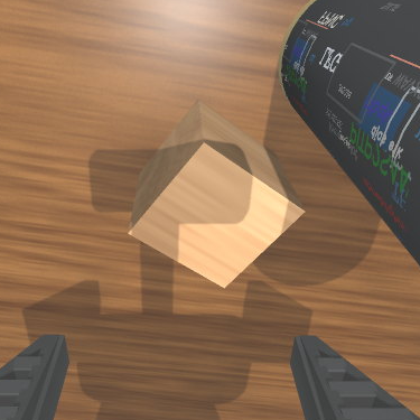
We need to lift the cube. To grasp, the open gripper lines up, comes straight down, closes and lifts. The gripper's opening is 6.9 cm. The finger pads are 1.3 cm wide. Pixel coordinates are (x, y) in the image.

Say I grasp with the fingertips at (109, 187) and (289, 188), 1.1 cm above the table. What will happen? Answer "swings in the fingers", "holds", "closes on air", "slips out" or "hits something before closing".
holds
